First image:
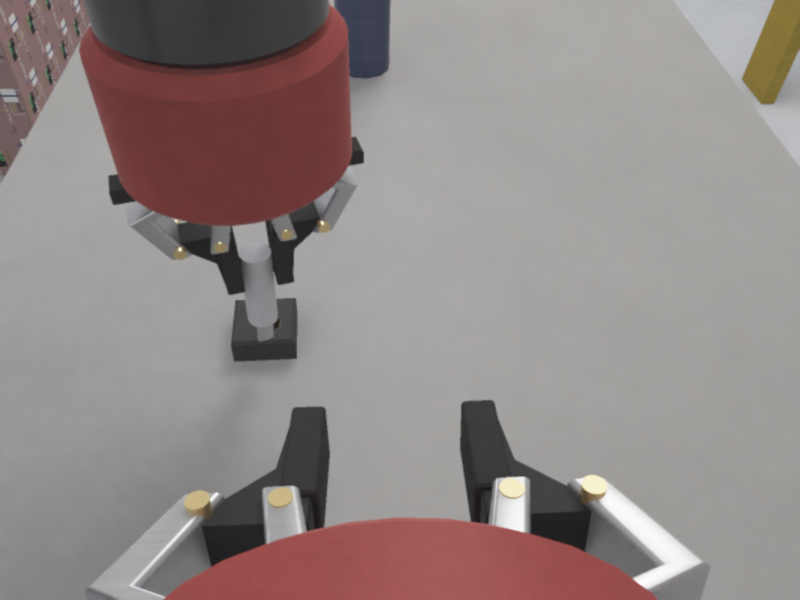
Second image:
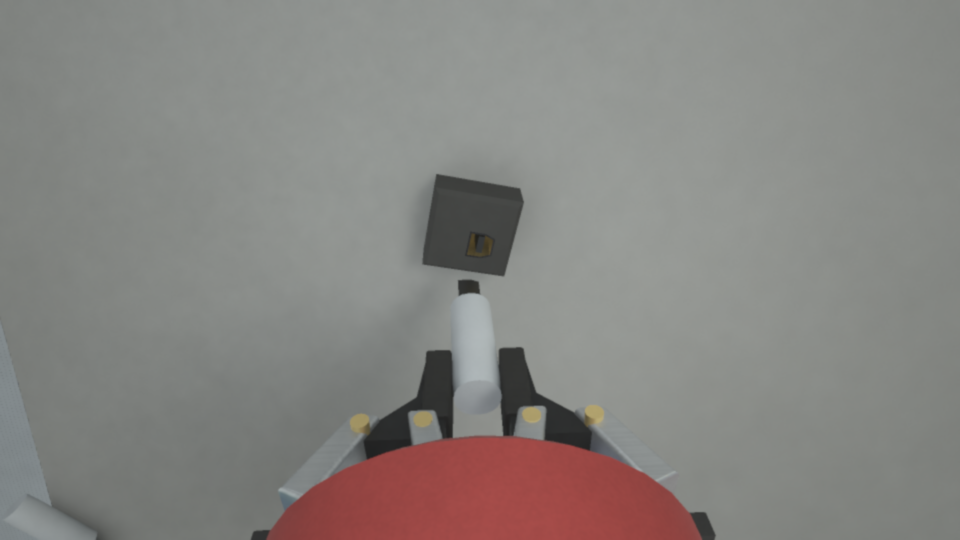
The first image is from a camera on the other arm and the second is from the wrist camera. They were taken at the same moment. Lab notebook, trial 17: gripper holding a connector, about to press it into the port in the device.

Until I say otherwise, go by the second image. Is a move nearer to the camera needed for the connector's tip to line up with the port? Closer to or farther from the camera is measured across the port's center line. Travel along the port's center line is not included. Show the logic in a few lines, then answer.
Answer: The second image: leading end at [468, 288], port at [480, 245]
The first image: leading end at [264, 334], port at [271, 323]
Let g be the gap along the axis, d the offset away from the second image's camera, and s the offset to the right in the second image
s ≈ -5.2 mm
In the second image it looks 14.4 mm out along the axis: 0.49 g + 0.87 d + 0.02 s = 14.4
In the first image it looks -4.5 mm out along the axis: 0.68 g - 0.73 d + 0.08 s = -4.5
Solving: g = 7.4 mm, d = 12.5 mm
Answer: Yes
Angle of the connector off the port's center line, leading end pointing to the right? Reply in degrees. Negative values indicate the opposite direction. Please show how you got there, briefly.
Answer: Leading end at [468, 288]
50 mm back along its center line: [477, 393]
If it were straight, that would be at [473, 390]
The difference has a component of 3.5 px to the right
At about 3.69 px/mm, that's 3.5 / 3.69 = 0.9 mm
Its back end leans asin(0.9 / 50) = 1° that way, so its leading end points to the left
Answer: -1
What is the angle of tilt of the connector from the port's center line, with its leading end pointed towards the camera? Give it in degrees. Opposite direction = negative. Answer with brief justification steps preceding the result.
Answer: If it were straight, the connector would be seen about 34° from end-on
It's seen about 35° from end-on
Its back end leans 35 - 34 = 1° further from the camera, so its leading end points nearer to the camera
Answer: 1
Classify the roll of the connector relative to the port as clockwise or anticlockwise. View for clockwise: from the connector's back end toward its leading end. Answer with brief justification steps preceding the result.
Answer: Across its leading end, its midline runs from [458, 289] to [479, 287]
Matched to the port, that would run from [458, 287] to [478, 289]
So it's rolled about 13° anticlockwise
Answer: Anticlockwise
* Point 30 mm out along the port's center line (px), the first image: [265, 279]
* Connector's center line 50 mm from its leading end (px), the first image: [255, 255]
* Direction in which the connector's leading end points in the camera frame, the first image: [-0.06, 0.69, 0.73]
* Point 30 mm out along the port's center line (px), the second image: [485, 294]
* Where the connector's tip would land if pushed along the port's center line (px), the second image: [468, 277]
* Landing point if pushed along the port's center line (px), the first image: [266, 344]
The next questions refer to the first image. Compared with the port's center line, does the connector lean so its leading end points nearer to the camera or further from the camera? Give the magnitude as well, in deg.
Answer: Further, 1°
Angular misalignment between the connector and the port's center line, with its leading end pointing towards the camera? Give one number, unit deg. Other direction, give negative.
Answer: -1
